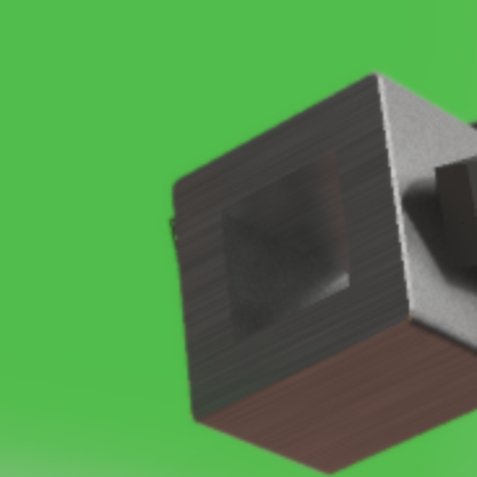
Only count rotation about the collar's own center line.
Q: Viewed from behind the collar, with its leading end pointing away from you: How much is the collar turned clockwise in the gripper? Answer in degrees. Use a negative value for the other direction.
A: 16.2

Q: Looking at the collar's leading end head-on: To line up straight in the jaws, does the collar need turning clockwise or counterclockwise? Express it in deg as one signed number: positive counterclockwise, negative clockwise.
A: -16.2

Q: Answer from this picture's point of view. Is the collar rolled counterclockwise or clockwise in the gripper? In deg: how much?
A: Counterclockwise, 16.2 degrees

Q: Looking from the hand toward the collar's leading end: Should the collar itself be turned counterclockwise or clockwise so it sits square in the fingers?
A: Counterclockwise
